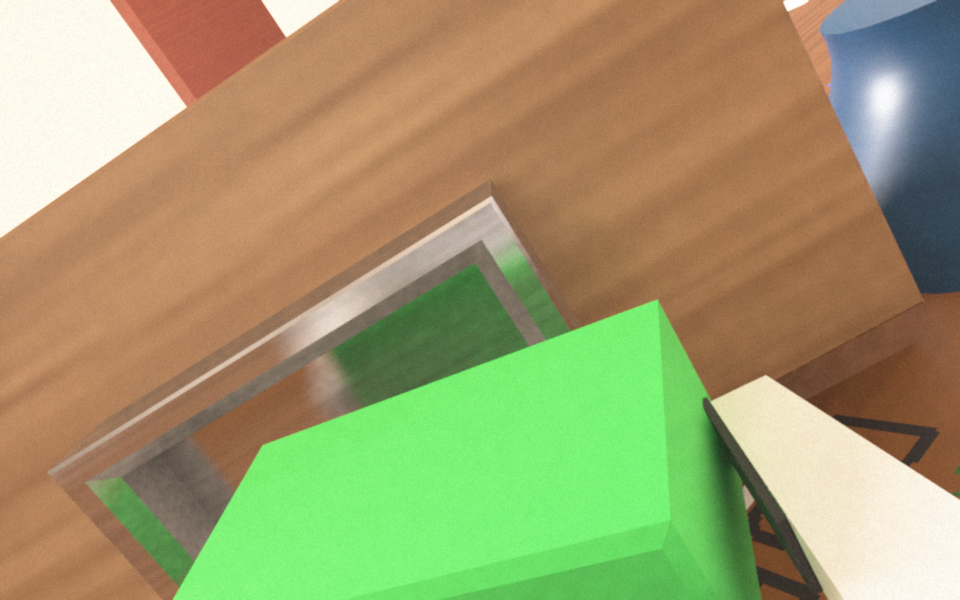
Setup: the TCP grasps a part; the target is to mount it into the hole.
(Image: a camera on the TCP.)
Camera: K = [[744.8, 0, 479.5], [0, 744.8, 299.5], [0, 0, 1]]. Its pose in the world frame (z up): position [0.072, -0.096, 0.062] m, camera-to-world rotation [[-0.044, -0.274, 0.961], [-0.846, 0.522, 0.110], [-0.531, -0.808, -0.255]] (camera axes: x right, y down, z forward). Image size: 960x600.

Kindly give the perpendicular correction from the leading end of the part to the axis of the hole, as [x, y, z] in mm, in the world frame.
[0.9, 15.7, 1.9]
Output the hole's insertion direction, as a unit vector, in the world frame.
[1.00, -0.06, 0.00]
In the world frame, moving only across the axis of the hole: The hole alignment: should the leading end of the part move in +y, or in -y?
+y
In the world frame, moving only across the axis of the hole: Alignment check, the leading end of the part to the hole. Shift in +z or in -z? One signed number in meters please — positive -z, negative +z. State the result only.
-0.0019
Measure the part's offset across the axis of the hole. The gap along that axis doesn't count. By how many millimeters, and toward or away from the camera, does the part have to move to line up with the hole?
9.4 mm away from the camera.
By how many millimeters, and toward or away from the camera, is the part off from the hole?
9.4 mm toward the camera.
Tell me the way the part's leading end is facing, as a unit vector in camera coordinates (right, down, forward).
[0.17, -0.54, 0.83]
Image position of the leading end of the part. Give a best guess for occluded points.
(483,439)
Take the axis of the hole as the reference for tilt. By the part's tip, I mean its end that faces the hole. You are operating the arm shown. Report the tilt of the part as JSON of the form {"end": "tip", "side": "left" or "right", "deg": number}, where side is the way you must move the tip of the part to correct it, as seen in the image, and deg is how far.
{"end": "tip", "side": "left", "deg": 6}
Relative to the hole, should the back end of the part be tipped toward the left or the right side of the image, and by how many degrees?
Toward the right side, 6 degrees
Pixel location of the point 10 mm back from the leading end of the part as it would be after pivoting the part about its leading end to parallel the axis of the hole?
(483,501)
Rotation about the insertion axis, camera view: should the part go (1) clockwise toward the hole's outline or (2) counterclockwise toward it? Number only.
2
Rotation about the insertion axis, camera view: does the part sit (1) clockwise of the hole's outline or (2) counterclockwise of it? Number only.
1
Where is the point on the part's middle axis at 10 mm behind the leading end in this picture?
(463,526)
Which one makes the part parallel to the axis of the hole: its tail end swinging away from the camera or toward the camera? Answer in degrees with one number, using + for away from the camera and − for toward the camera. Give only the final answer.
-17
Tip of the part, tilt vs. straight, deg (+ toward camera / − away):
17°
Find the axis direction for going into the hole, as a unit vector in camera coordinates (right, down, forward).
[0.00, -0.30, 0.95]
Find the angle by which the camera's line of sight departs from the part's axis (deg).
44
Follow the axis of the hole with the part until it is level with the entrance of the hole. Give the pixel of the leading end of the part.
(483,402)
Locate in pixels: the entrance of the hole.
(344,461)
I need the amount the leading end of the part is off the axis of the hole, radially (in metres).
0.0158
